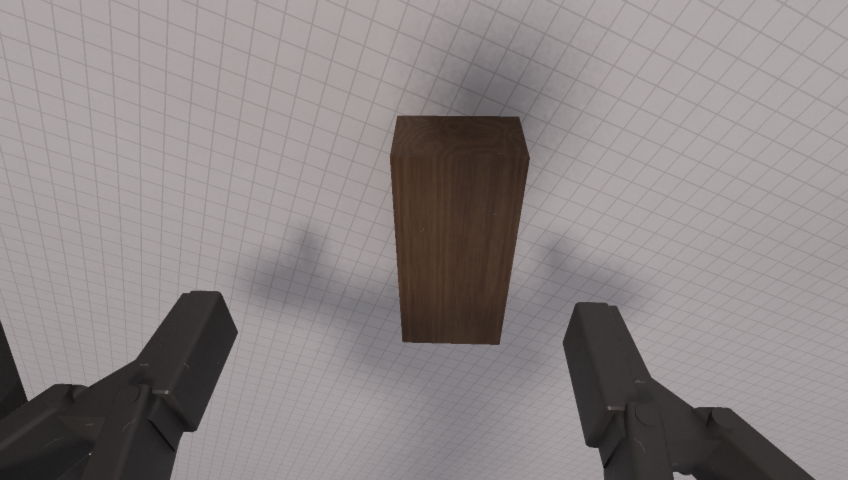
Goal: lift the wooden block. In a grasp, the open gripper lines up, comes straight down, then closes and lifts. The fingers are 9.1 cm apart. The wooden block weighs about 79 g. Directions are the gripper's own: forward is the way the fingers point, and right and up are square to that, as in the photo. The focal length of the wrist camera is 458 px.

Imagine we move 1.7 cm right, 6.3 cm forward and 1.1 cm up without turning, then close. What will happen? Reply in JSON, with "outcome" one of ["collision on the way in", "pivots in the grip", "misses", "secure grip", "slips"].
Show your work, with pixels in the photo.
Open fingertips: (332, 158) and (587, 163)
Their height above the table: 1.6 cm
Way in: clear.
The fingers overlap it by 1.4 cm from their tips.
Width at the pads: 4.4 cm
Once gripped, the pads press on it head-on.
Weight: about 79 g
Center of mass: (453, 242), 4.0 cm horizontally from the middle of where it's gripped
The pads can hold that.
Answer: {"outcome": "secure grip"}
